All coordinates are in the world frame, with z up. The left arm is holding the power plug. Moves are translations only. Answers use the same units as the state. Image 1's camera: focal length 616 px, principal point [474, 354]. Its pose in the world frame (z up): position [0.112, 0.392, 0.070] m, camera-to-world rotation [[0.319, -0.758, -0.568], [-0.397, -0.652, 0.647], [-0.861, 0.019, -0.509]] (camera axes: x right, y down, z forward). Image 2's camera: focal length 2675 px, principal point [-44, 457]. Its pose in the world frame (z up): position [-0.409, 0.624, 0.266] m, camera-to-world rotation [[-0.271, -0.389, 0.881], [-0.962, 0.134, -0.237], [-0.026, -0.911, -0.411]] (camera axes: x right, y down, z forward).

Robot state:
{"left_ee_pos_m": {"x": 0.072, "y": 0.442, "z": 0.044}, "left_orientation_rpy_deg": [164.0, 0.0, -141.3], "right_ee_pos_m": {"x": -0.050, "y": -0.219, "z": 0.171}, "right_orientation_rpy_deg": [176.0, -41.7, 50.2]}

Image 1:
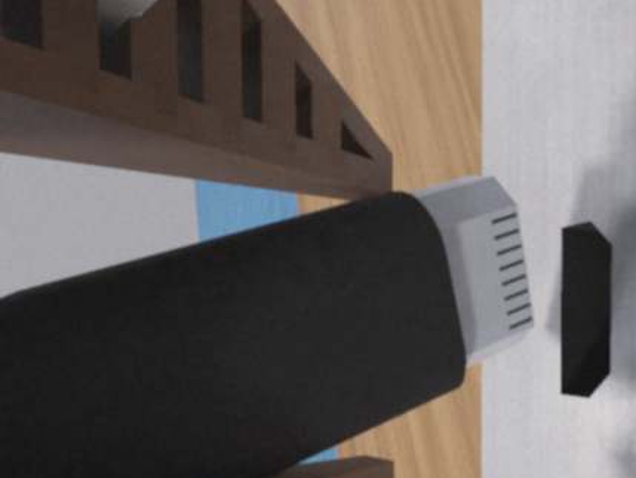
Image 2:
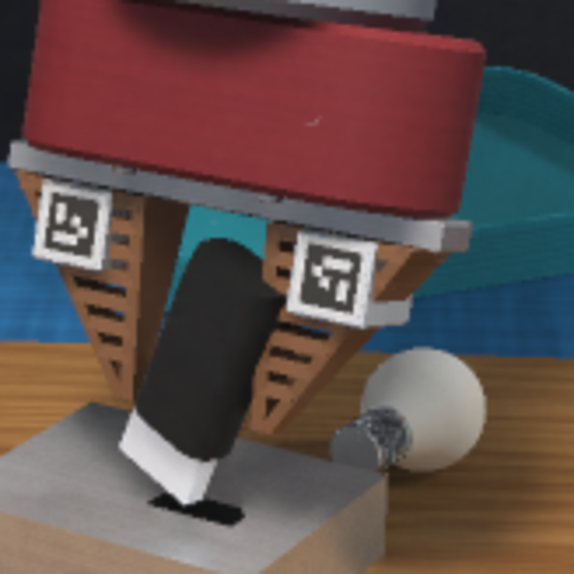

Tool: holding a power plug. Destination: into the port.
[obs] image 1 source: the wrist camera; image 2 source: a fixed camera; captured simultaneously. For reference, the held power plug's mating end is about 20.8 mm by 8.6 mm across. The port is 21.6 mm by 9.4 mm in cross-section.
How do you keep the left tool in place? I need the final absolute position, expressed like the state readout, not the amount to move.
{"x": 0.072, "y": 0.442, "z": 0.044}
